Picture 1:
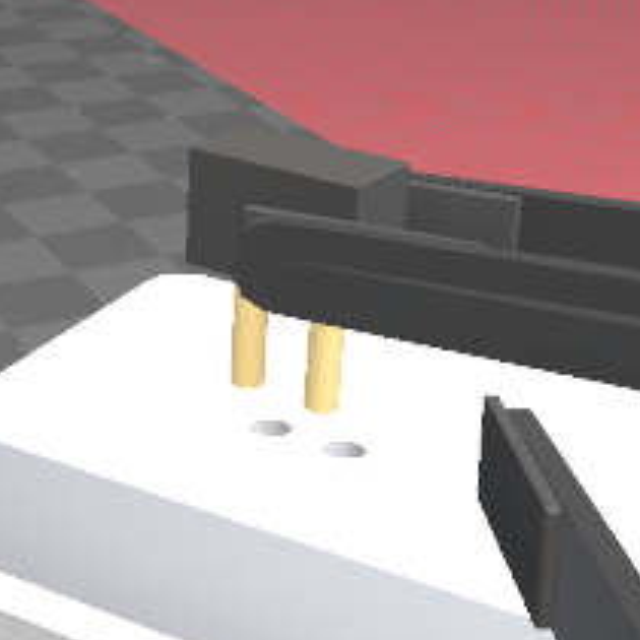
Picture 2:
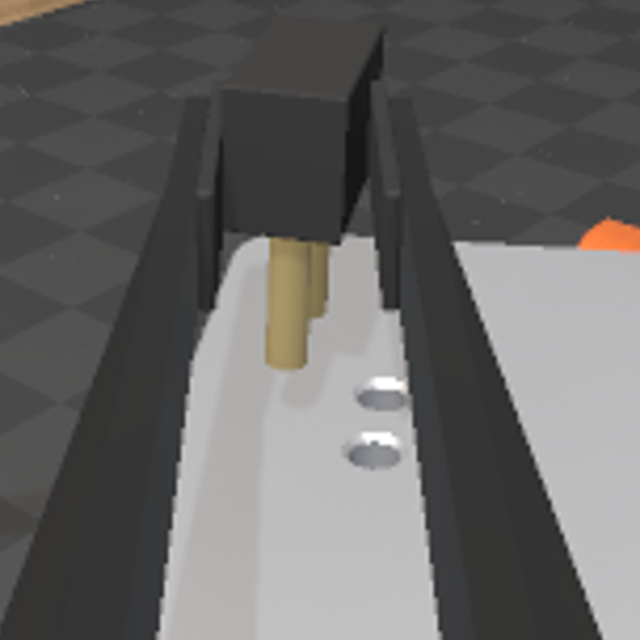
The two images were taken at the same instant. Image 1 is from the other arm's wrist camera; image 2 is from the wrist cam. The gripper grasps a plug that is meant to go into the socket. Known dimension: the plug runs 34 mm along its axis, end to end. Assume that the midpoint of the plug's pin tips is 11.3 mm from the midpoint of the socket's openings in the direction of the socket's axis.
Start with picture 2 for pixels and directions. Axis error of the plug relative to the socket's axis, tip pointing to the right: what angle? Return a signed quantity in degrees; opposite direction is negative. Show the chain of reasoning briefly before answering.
Tip at [296, 334]
30 mm back along its center line: [306, 88]
If it were straight, that would be at [296, 87]
The difference has a component of 10.2 px to the right
At about 9.15 px/mm, that's 10.2 / 9.15 = 1.1 mm
Its upper end leans asin(1.1 / 30) = 2° that way, so its tip points to the left
=> -2

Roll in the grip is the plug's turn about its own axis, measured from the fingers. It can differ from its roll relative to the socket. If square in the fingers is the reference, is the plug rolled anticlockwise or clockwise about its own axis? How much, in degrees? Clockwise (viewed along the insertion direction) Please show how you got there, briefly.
Across its tip, its midline runs from [277, 331] to [315, 336]
Square in the fingers, that would run from [277, 333] to [316, 334]
So it's rolled about 11° clockwise
=> Clockwise, 11 degrees

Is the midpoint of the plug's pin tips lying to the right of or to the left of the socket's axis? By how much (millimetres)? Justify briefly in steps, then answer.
Tip at [296, 334], socket at [379, 421]
Gap along the axis ≈ 11.3 mm
Pushed straight in, it lands at [296, 419]
Its miss has a component of 82.1 px to the left
Scale that way ≈ 8.52 px/mm
Offset = 82.1 / 8.52 = 9.6 mm
=> Left, 9.6 mm

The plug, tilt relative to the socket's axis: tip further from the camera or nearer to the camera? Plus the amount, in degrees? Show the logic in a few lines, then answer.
Tip at [296, 334]
30 mm back along its center line: [306, 88]
If it were straight, that would be at [296, 87]
The difference has a component of 0.7 px nearer to the camera
At about 3.17 px/mm, that's 0.7 / 3.17 = 0.2 mm
Its upper end leans asin(0.2 / 30) = 0° that way
=> 0 degrees

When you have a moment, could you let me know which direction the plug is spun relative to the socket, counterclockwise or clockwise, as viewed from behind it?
Clockwise

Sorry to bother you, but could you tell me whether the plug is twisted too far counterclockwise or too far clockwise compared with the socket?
Clockwise
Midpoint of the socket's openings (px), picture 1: [307, 434]
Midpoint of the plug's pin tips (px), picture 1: [283, 393]
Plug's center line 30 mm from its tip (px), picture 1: [296, 184]
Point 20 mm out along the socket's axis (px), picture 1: [313, 309]
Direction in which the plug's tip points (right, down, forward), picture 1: [-0.03, 0.91, 0.41]
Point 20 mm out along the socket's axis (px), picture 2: [381, 266]
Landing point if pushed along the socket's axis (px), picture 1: [280, 464]
